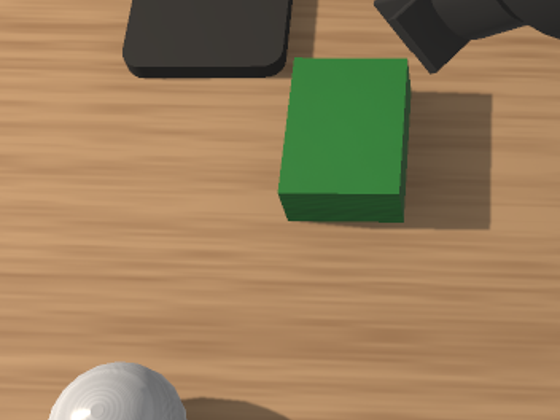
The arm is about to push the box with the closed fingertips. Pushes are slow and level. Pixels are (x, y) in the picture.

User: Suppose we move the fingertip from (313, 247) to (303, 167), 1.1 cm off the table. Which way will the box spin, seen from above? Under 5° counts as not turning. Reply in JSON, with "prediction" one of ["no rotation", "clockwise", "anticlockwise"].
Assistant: {"prediction": "clockwise"}

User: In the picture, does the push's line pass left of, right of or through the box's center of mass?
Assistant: Left of it

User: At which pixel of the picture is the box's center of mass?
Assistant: (348, 139)

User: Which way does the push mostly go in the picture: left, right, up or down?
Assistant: up
